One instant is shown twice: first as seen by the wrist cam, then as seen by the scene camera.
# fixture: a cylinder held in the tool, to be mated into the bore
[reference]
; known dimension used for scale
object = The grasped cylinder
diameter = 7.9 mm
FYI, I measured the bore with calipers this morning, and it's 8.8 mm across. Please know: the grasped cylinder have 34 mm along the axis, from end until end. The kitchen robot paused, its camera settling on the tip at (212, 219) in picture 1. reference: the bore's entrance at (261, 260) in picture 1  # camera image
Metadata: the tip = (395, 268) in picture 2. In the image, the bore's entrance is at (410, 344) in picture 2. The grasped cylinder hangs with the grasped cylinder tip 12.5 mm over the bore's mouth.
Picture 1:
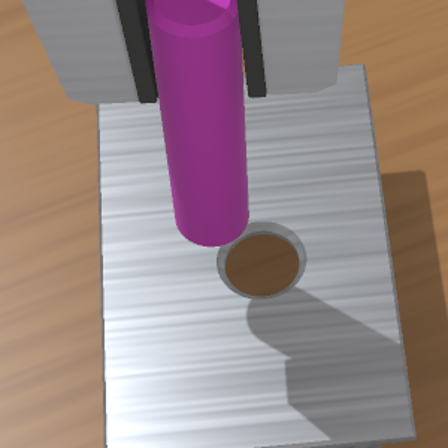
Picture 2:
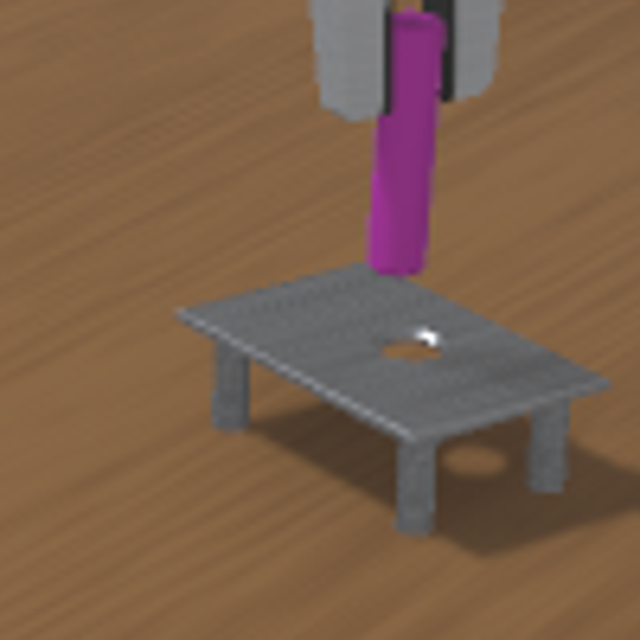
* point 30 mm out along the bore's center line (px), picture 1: (239, 102)
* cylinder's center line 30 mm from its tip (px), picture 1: (195, 27)
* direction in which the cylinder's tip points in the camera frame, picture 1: [-0.03, 0.45, 0.89]
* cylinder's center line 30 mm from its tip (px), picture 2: (412, 47)
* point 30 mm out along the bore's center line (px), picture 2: (419, 132)
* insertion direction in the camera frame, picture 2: [-0.04, 0.87, 0.49]
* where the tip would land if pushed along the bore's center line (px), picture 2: (391, 356)
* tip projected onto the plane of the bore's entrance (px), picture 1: (223, 276)
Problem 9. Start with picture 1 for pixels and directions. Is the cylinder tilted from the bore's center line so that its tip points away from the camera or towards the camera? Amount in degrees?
towards, 1°
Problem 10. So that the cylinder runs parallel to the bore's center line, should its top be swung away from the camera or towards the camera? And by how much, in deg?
towards, 1°
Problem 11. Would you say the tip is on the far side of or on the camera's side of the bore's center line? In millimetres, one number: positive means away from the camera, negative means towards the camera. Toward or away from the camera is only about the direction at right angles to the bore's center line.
-1
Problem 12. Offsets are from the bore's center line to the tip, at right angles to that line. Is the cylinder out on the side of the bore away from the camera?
No
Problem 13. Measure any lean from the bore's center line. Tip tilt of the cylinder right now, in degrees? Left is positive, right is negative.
+3°
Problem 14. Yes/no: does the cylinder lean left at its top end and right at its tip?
no
